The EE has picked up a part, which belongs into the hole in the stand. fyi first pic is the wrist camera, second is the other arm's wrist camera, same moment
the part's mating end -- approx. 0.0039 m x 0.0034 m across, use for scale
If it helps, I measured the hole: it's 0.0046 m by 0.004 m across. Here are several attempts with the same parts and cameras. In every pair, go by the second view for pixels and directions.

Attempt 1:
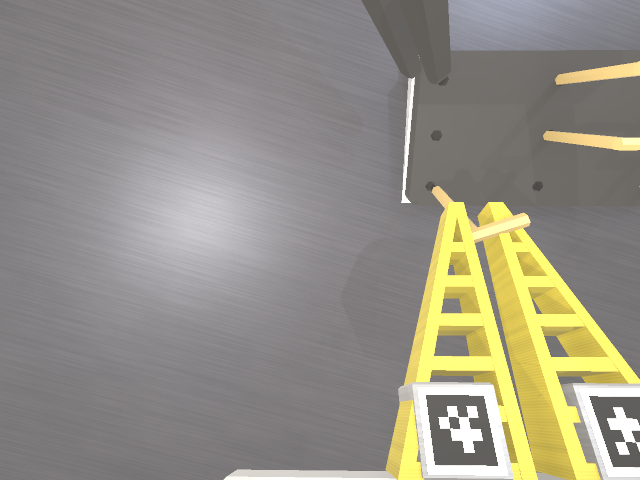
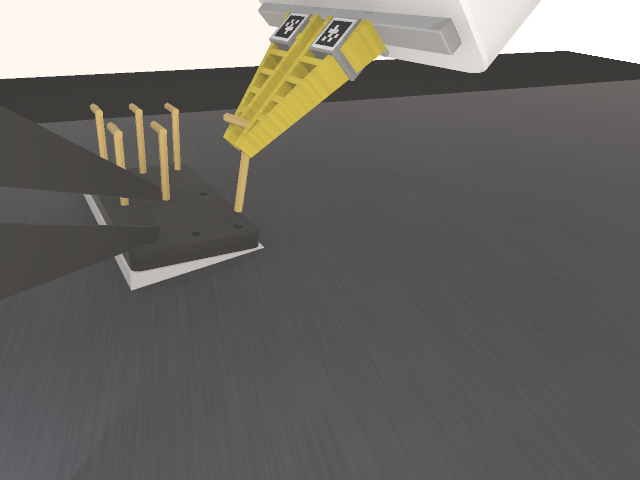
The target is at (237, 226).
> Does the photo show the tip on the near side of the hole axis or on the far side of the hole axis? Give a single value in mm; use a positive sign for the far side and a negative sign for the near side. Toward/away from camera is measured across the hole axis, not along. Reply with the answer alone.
-0.2
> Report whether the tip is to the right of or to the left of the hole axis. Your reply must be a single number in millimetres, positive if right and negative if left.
0.0
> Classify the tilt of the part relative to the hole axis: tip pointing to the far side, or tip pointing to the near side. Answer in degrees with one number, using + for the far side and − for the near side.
-1
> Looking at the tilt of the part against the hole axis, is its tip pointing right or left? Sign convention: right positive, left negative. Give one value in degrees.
-6
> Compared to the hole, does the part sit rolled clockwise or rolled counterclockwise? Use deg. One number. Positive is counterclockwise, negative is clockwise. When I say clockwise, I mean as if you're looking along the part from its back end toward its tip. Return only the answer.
22

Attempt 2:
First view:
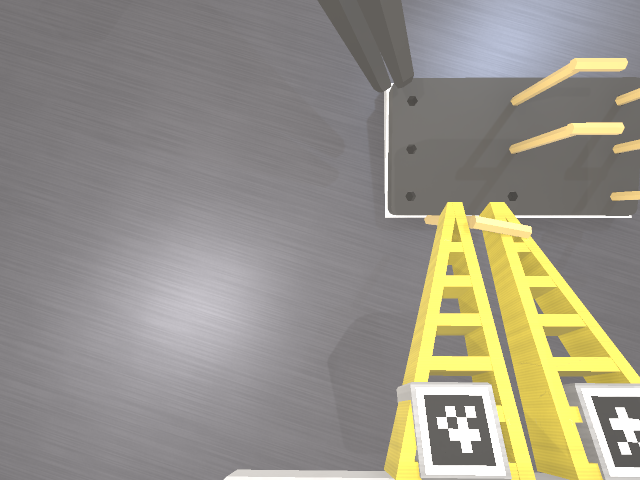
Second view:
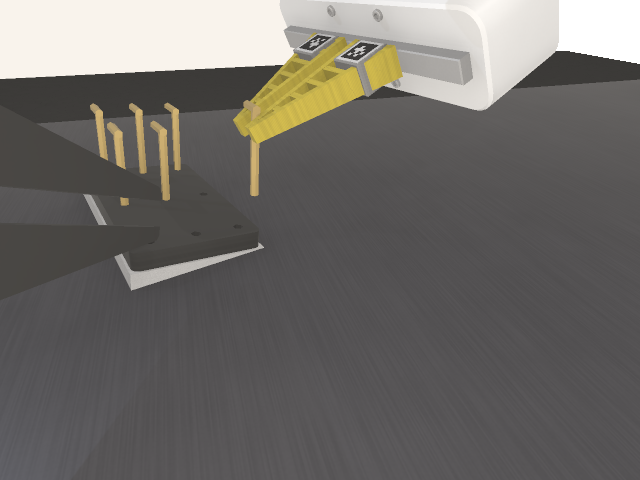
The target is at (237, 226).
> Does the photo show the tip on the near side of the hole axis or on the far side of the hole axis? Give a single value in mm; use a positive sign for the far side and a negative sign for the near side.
7.6
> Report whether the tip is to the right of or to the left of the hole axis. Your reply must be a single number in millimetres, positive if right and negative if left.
7.0
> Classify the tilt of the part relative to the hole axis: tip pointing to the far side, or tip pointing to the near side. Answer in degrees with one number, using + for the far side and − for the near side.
-2
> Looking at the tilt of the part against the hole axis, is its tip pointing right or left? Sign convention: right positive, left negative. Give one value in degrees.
1
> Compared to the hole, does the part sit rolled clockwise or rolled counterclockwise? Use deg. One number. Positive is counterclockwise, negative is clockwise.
-10

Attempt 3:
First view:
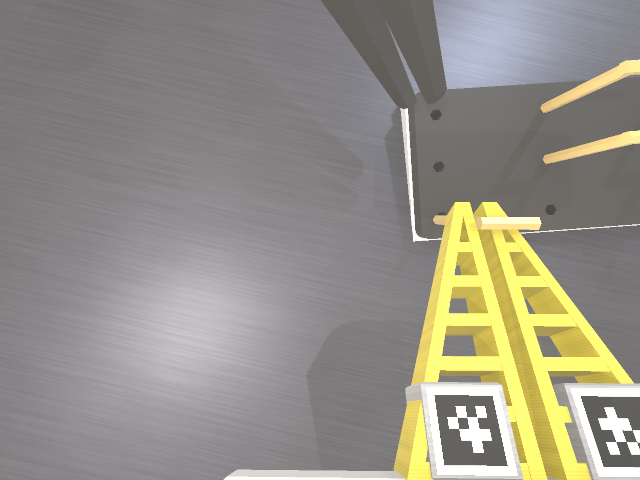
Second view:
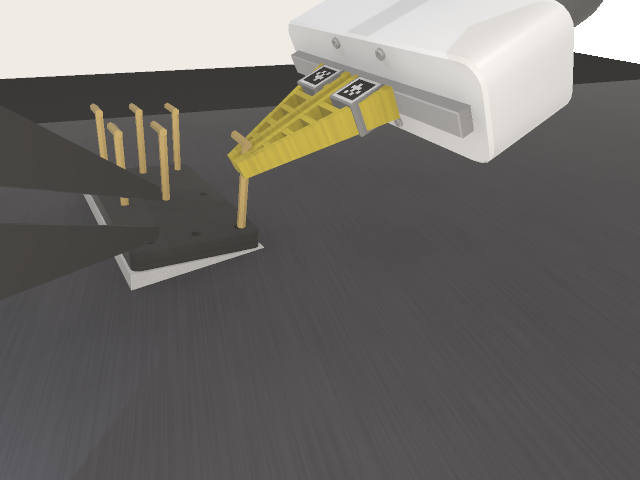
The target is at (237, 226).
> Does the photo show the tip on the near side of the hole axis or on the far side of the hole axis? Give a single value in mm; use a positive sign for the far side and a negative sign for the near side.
-1.4
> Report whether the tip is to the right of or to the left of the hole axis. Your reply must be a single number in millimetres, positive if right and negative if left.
1.4
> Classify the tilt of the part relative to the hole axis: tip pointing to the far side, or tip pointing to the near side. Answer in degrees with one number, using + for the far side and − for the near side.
1
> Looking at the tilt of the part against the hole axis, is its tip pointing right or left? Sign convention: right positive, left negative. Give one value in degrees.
-2
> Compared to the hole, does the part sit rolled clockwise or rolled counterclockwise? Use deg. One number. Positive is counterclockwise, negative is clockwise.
-4

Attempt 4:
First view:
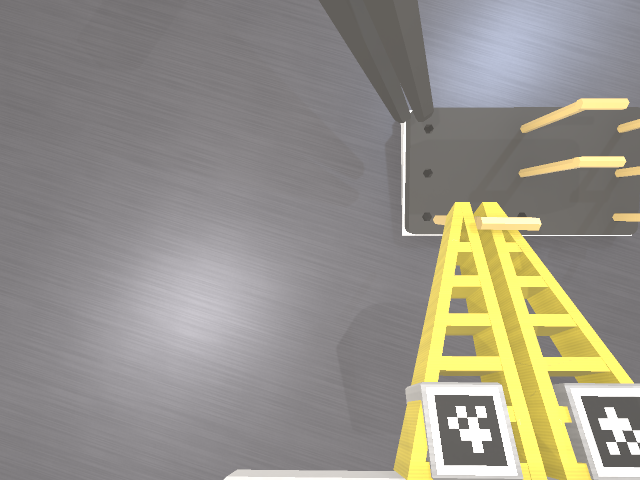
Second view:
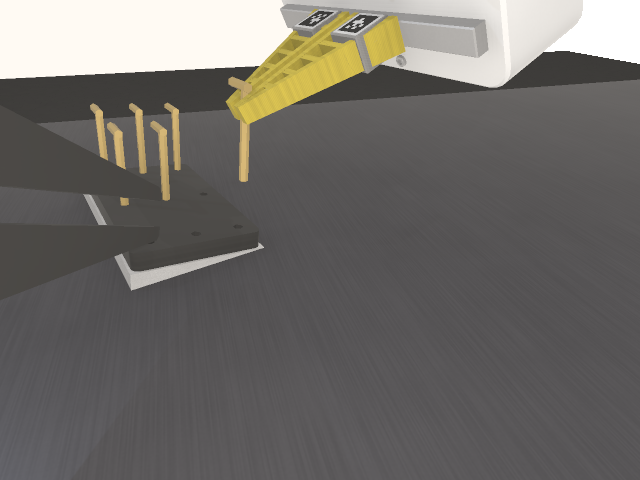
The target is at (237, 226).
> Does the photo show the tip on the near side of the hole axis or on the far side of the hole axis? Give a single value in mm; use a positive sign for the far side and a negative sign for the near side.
-2.5
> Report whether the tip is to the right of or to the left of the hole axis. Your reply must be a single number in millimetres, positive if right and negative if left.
1.9
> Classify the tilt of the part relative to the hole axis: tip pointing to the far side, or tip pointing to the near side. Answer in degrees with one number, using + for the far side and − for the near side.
0
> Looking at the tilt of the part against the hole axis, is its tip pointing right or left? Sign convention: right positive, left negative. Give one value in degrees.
0

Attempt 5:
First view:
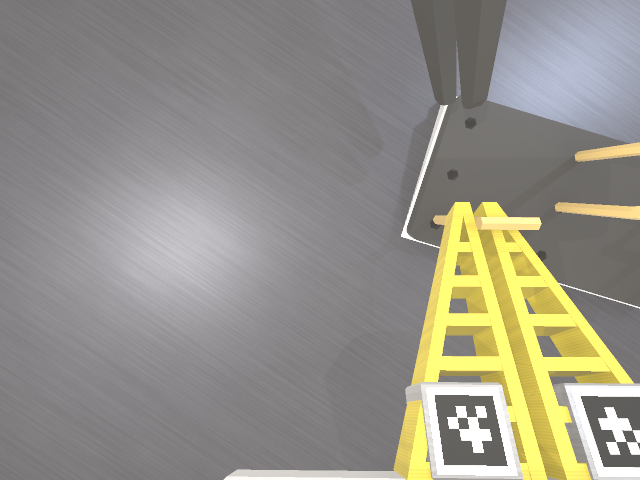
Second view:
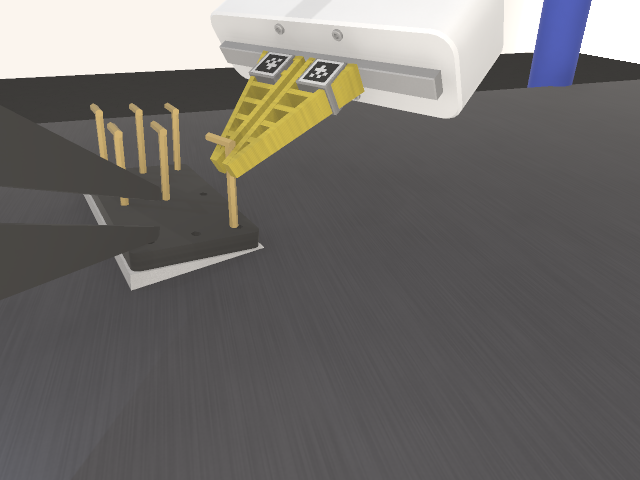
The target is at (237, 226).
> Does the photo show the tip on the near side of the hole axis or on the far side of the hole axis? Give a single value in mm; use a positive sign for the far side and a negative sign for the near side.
-0.7
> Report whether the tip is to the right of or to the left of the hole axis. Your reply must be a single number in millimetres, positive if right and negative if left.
-1.7
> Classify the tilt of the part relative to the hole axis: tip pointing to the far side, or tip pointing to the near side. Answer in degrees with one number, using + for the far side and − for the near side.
2
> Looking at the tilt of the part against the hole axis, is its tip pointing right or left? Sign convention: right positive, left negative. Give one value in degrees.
4
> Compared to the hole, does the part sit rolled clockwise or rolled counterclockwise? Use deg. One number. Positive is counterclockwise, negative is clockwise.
16
